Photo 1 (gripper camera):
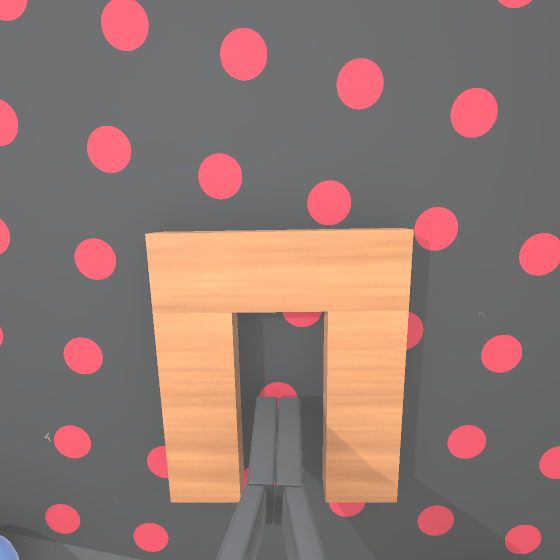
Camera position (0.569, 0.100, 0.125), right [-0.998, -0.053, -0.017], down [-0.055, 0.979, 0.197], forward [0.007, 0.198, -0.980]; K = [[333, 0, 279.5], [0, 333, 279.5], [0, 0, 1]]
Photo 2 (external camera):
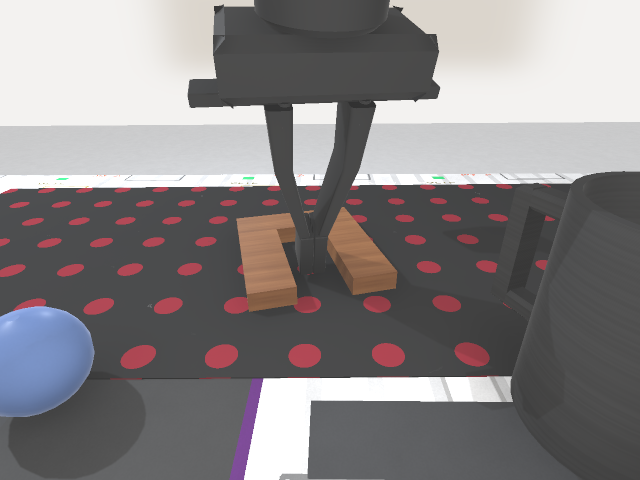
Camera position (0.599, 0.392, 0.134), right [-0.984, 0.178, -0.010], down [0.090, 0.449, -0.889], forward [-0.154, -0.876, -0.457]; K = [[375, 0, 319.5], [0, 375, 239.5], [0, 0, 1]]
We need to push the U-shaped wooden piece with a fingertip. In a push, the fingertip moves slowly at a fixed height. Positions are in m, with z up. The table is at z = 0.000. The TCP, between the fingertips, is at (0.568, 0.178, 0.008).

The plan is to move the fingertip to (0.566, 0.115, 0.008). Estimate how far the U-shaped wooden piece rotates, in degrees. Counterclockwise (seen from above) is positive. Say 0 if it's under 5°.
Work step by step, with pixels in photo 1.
The push goes from (277, 417) to (291, 256).
In photo 1, it goes mostly up.
The center of mass is at (280, 357).
The push's line passes through the center of mass.
Pushing up, through the center of mass, slides it with almost no turn.
Answer: 0

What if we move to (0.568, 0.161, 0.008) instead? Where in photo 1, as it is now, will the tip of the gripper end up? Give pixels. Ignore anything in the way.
(280, 375)

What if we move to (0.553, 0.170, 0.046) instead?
(329, 477)

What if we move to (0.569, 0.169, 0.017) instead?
(274, 409)
